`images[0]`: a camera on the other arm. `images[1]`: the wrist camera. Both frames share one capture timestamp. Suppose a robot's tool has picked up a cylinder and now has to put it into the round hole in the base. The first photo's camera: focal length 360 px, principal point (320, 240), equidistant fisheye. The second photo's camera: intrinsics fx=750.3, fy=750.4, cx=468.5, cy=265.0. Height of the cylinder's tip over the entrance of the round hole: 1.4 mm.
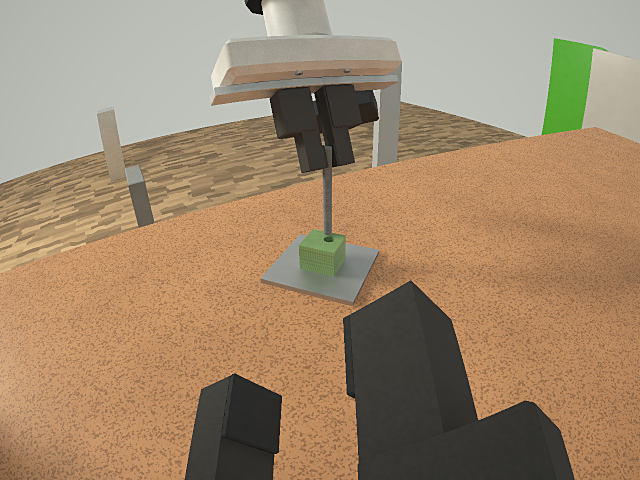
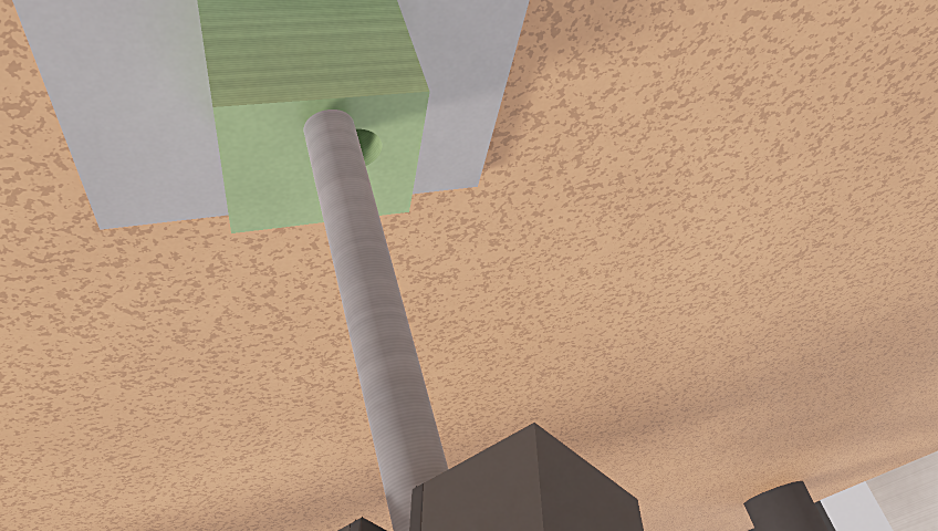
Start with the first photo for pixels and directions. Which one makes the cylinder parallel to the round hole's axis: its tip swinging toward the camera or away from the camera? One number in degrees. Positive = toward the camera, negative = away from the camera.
0
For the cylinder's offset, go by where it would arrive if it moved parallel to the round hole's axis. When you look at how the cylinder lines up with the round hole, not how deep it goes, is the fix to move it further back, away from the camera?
No
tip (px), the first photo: (327, 232)
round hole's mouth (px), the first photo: (329, 239)
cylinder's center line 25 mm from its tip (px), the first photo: (327, 201)
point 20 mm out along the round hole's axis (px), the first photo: (329, 214)
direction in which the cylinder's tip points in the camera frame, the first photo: [0.01, 0.86, 0.52]
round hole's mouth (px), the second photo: (352, 150)
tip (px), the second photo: (329, 127)
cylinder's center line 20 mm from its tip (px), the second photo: (361, 257)
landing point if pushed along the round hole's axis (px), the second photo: (327, 119)
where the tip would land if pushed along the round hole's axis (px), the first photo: (327, 234)
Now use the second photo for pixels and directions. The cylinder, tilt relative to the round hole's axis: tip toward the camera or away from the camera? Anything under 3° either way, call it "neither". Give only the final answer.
neither
